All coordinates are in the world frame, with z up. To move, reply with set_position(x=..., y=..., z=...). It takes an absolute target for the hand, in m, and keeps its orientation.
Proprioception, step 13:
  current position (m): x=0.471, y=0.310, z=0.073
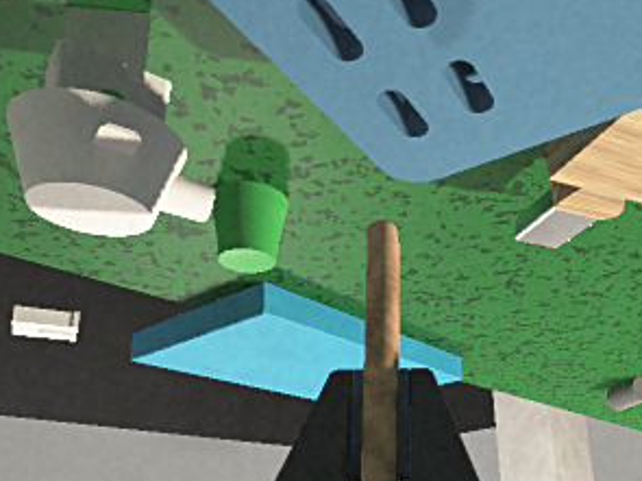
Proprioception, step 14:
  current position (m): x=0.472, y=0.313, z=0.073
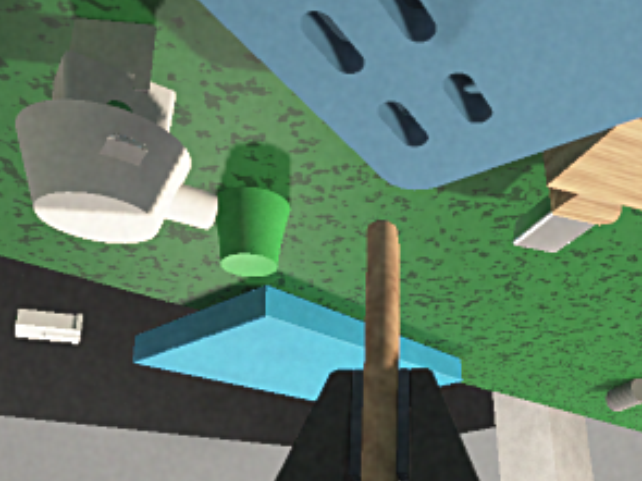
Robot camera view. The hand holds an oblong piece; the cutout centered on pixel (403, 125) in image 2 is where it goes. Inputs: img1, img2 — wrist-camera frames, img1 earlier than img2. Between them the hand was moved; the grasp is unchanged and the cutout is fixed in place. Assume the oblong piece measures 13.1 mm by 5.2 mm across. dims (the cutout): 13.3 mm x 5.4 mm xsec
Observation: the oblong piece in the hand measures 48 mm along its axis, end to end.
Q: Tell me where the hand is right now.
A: x=0.472, y=0.313, z=0.073

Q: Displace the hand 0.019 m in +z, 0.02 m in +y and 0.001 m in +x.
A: set_position(x=0.473, y=0.333, z=0.092)

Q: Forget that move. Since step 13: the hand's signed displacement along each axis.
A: x=0.001, y=0.003, z=0.000
